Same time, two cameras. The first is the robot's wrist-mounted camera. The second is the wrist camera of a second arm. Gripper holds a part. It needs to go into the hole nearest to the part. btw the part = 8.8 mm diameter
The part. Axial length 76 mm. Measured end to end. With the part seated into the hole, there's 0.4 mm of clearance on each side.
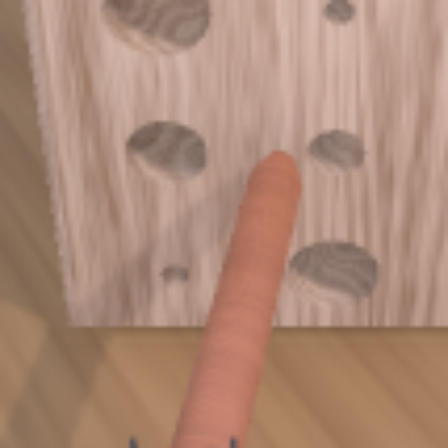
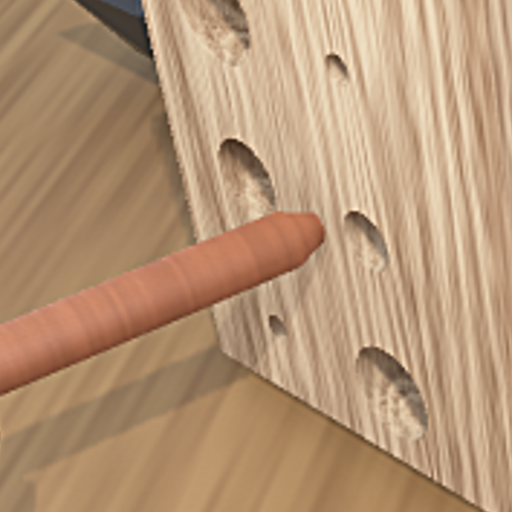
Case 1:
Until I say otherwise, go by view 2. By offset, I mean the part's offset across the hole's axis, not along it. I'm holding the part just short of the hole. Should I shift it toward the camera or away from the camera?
I should shift it toward the camera.
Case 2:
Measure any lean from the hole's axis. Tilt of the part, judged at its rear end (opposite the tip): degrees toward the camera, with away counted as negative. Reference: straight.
-8°
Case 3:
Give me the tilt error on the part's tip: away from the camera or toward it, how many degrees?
Toward the camera, 8°
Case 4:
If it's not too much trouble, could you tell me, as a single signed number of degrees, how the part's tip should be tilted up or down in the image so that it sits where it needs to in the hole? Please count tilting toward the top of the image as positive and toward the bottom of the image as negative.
+6°
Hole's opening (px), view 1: (335, 153)
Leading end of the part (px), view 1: (280, 161)
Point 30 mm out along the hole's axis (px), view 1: (344, 296)
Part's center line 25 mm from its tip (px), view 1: (250, 278)
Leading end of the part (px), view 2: (317, 226)
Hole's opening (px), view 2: (366, 241)
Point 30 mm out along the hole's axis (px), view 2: (199, 335)
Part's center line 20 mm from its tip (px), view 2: (195, 278)
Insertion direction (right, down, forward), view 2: [0.68, -0.49, 0.55]
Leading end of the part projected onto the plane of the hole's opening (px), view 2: (326, 222)
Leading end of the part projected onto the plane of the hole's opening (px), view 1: (280, 154)
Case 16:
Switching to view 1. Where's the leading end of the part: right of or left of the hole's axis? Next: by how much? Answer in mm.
9.0 mm left
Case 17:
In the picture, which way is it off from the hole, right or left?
left
